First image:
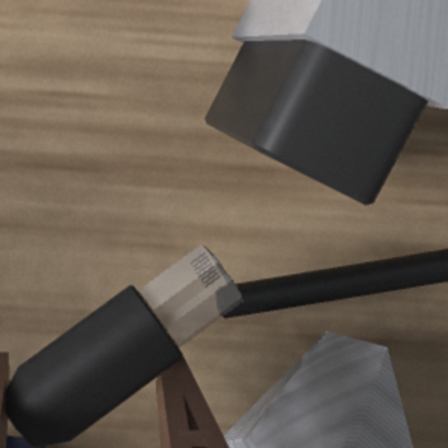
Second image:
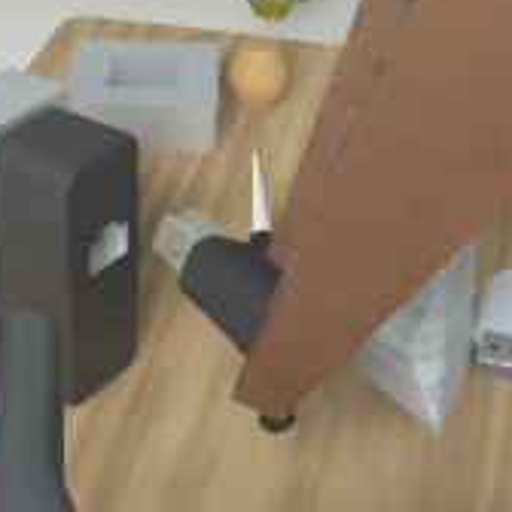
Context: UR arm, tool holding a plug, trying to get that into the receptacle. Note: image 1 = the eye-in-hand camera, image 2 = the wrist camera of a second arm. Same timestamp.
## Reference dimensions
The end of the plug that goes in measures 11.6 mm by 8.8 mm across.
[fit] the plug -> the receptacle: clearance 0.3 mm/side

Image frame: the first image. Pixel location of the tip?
(223, 272)
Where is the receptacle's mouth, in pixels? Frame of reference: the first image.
(288, 165)
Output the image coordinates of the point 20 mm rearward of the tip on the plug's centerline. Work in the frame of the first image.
(136, 335)
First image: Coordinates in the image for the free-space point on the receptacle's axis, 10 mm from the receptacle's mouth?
(265, 209)
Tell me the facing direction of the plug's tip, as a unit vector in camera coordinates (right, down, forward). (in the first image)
[0.81, -0.58, 0.05]
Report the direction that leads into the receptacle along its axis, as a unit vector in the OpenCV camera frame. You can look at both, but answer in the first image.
[0.45, -0.89, -0.10]
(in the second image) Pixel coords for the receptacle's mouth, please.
(108, 249)
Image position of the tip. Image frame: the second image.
(182, 235)
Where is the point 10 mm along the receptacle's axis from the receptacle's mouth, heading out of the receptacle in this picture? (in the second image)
(146, 265)
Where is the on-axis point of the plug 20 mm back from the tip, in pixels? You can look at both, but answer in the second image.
(230, 280)
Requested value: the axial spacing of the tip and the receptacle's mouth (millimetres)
22.9
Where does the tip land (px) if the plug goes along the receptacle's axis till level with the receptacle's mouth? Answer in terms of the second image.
(89, 197)
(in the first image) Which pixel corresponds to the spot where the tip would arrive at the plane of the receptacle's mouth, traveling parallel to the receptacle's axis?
(280, 162)
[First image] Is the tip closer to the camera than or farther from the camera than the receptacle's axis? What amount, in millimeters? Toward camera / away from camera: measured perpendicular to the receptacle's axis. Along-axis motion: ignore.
16.8 mm closer
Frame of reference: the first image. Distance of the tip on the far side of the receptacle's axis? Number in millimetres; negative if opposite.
-16.8
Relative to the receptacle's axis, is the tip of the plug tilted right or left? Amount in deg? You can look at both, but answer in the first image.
25° right
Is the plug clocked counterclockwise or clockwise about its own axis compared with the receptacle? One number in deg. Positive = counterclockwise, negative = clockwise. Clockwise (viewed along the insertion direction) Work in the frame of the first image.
-28
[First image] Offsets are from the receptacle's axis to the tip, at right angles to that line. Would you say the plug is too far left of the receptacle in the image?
Yes
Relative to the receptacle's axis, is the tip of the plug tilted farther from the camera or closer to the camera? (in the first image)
Farther
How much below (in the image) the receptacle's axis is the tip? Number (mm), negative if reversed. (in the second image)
-8.3
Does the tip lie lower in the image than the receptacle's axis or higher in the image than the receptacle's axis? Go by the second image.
Higher
